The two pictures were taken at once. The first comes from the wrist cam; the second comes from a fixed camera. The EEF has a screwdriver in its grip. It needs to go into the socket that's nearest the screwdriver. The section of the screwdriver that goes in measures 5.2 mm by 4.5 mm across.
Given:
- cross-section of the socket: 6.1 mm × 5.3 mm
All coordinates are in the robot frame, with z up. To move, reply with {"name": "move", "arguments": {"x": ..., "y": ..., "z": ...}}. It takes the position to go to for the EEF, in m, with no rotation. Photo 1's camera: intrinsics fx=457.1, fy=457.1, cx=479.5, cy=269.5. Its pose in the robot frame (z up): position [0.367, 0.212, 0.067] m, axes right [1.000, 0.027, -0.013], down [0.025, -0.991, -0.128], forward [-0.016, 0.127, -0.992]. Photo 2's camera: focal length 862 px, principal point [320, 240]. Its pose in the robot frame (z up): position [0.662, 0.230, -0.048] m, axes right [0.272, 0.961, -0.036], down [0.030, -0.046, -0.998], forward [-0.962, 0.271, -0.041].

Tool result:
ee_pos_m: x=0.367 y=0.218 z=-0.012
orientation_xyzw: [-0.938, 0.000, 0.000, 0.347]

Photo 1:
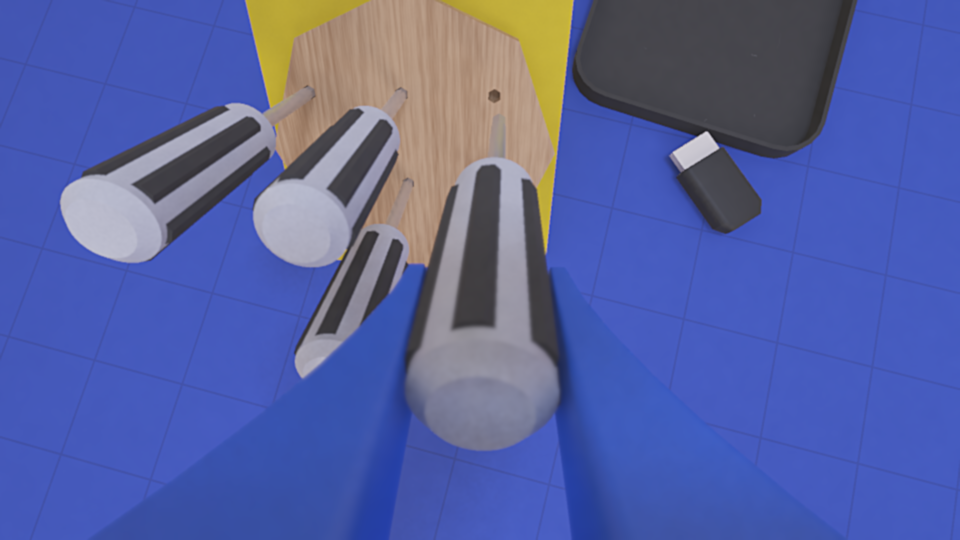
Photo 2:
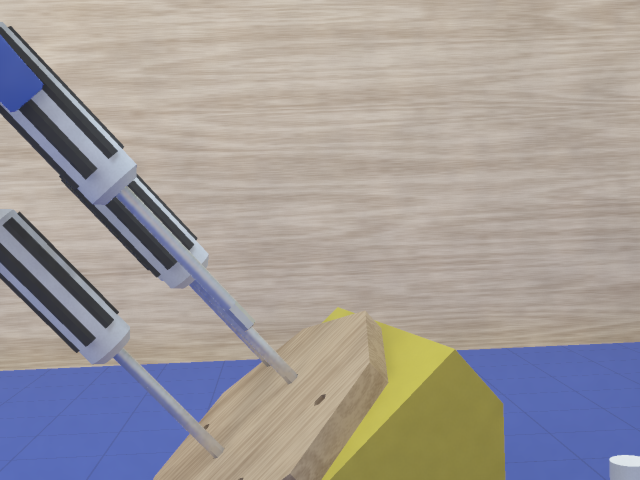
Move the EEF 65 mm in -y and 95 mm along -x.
{"name": "move", "arguments": {"x": 0.272, "y": 0.153, "z": -0.012}}
